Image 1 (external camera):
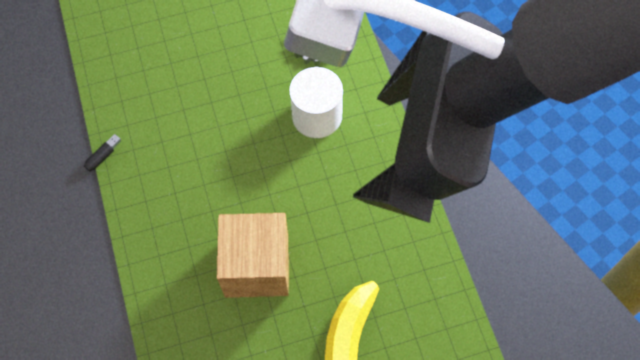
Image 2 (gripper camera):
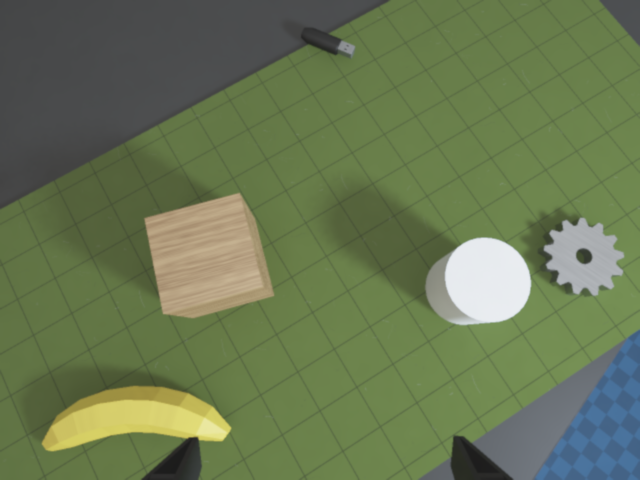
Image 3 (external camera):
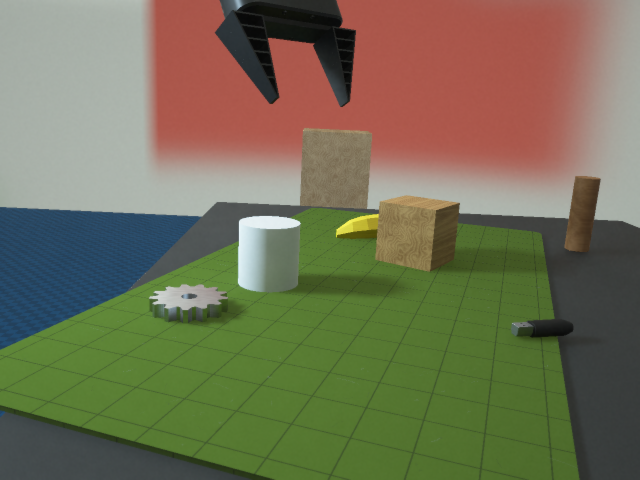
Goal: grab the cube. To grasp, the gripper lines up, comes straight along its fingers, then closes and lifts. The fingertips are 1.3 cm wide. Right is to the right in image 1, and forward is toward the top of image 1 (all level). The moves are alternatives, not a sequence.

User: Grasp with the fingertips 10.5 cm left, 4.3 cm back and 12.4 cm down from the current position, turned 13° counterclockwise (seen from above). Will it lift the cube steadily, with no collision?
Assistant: Yes.

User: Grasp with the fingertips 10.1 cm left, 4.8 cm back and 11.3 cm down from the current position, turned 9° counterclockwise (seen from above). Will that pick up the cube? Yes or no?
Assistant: Yes

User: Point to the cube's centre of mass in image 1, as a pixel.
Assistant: (254, 256)

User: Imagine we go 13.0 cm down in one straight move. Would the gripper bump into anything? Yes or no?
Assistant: No

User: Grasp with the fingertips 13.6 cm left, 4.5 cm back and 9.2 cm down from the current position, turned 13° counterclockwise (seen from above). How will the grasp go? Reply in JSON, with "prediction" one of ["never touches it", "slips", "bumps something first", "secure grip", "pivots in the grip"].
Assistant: {"prediction": "secure grip"}

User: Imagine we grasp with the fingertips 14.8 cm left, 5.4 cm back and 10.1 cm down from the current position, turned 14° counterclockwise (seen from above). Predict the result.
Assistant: It slips out as the fingers close.

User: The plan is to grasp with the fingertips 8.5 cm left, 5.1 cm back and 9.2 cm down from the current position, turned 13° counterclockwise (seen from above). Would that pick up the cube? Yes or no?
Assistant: Yes

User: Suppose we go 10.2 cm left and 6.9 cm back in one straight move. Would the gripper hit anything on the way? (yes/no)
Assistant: no

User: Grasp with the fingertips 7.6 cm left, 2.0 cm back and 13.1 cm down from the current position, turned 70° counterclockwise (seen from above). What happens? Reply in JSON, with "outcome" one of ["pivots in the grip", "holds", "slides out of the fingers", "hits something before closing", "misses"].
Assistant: {"outcome": "slides out of the fingers"}

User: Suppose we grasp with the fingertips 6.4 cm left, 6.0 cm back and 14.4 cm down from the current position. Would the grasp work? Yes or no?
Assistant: No

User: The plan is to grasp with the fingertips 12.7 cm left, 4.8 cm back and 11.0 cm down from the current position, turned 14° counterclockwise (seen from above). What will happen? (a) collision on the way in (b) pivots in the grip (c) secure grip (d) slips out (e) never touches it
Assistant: c

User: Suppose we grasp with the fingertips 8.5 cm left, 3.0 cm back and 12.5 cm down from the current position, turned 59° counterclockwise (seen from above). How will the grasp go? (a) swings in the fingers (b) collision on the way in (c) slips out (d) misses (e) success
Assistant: c

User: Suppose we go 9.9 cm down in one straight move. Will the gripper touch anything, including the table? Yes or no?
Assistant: No

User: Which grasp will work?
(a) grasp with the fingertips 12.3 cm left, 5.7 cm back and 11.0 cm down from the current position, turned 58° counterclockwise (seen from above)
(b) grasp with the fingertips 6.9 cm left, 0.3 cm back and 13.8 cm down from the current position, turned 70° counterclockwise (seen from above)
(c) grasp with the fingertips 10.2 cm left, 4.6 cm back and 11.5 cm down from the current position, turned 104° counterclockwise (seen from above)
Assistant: (c)
